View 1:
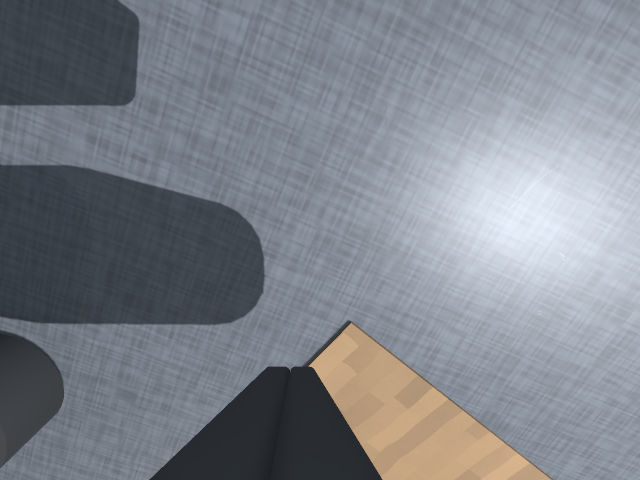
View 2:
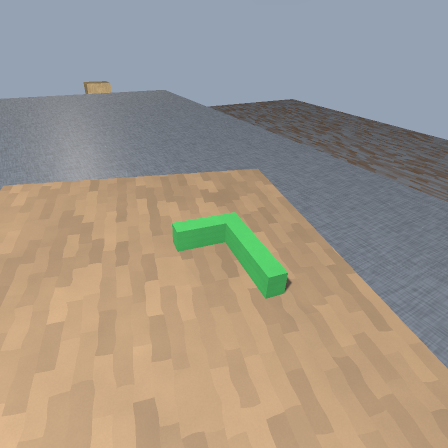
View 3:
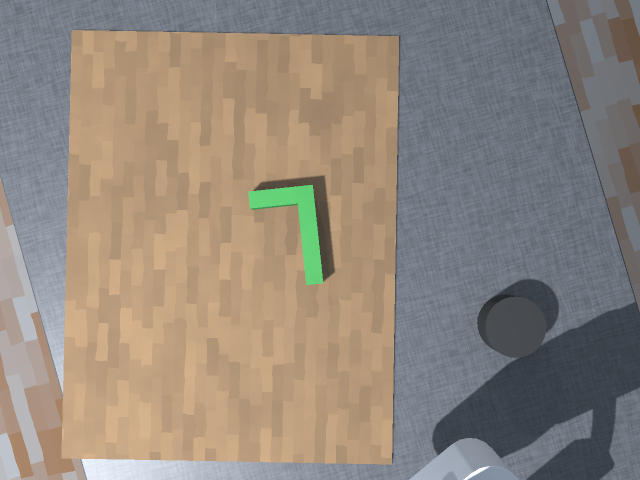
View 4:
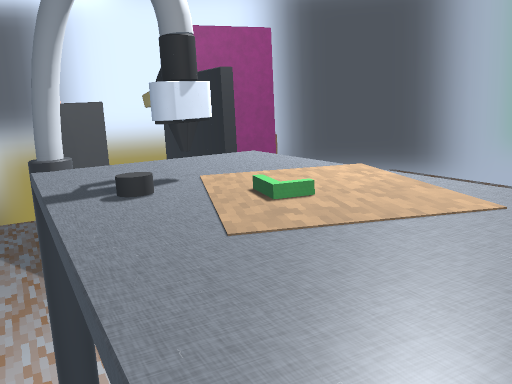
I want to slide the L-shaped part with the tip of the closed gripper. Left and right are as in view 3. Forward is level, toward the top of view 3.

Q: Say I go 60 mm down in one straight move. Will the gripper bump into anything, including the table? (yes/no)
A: yes
